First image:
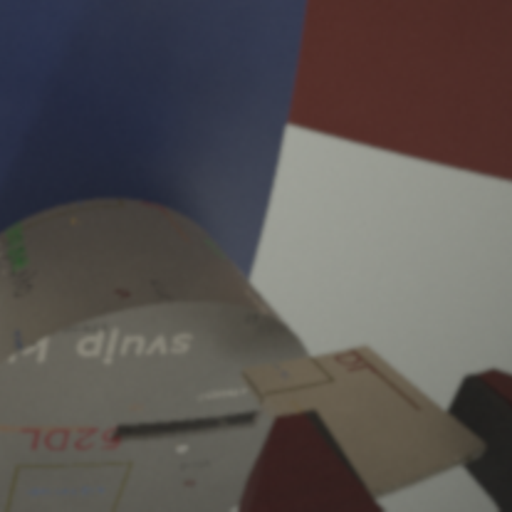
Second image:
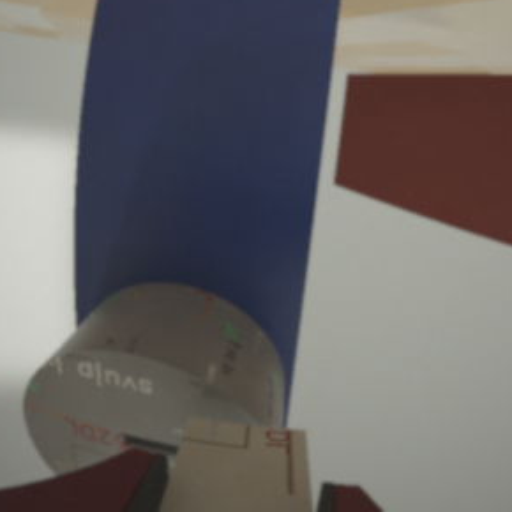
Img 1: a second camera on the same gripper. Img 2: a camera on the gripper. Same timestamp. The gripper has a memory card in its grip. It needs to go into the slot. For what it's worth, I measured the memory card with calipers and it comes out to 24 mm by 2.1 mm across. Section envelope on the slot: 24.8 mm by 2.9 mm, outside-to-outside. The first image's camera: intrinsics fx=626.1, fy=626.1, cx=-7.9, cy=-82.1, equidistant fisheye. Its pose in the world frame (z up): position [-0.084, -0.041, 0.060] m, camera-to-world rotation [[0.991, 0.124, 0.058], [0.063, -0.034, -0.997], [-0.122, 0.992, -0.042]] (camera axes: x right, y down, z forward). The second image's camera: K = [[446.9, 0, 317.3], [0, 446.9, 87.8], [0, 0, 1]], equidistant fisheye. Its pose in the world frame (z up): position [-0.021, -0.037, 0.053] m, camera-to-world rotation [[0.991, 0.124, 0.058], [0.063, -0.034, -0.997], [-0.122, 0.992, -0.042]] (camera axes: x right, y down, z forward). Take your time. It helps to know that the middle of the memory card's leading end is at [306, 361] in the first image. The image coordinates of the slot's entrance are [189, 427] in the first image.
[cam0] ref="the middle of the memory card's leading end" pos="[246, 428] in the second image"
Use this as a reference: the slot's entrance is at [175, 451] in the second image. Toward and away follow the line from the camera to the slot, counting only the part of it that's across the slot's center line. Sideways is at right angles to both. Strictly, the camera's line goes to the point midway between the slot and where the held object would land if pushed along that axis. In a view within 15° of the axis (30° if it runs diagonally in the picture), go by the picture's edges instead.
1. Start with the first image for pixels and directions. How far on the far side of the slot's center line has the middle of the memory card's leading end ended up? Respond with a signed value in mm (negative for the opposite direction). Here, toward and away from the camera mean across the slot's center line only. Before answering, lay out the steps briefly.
The first image: leading end at [306, 361], slot at [189, 427]
The second image: leading end at [246, 428], slot at [175, 451]
Let g be the gap along the axis, d the offset away from the first image's camera, and s the offset to the right in the first image
s ≈ 21.2 mm
In the first image it looks -0.5 mm out along the axis: 0.76 g + 0.65 d - 0.08 s = -0.5
In the second image it looks 12.3 mm across the axis (right is positive): 0.78 d + 0.63 s = 12.3
Solving: g = 2.7 mm, d = -1.4 mm
Answer: -1.4

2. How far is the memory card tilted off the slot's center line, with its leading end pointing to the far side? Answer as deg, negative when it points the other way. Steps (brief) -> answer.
If it were straight, the memory card would be seen about 50° from end-on
It's seen about 49° from end-on
Its rear end leans 50 - 49 = 1° to the near side, so its leading end points to the far side
Answer: 1
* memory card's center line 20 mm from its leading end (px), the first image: [373, 430]
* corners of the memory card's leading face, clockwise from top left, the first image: [242, 366], [366, 344], [362, 354], [239, 377]
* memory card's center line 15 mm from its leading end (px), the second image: [241, 475]
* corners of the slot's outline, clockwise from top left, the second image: [122, 435], [229, 456], [229, 464], [123, 443]
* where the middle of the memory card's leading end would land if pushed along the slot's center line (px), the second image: [248, 420]
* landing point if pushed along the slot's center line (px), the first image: [298, 352]

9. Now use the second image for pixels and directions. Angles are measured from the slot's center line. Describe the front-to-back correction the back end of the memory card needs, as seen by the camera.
Leaning away from the camera

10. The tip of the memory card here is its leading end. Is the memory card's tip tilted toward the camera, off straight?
No.
